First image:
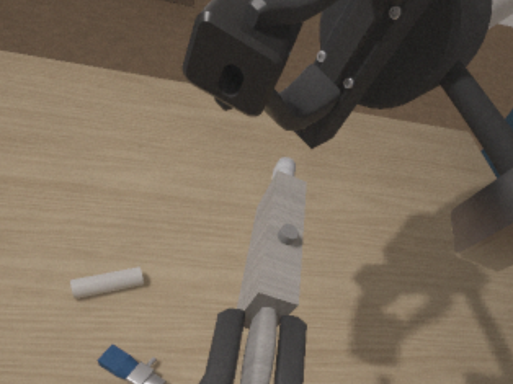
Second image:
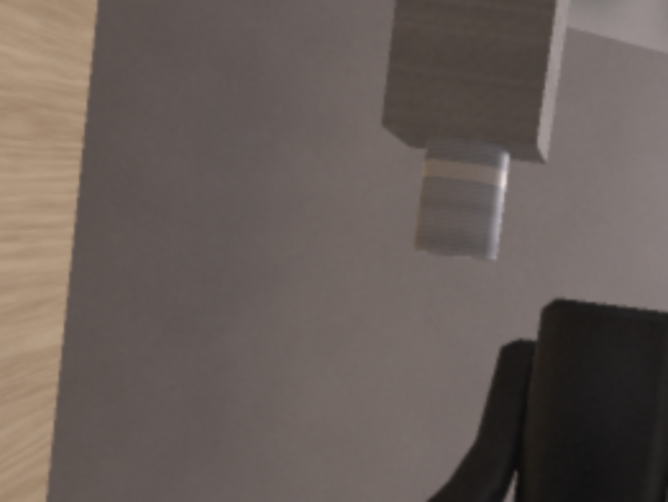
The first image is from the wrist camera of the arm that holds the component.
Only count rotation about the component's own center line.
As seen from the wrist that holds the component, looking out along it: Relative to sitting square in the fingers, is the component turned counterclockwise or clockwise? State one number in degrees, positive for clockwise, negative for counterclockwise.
20
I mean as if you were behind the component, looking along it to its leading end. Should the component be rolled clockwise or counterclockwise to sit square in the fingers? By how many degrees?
20° counterclockwise
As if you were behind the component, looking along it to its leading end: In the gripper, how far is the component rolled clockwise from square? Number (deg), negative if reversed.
20
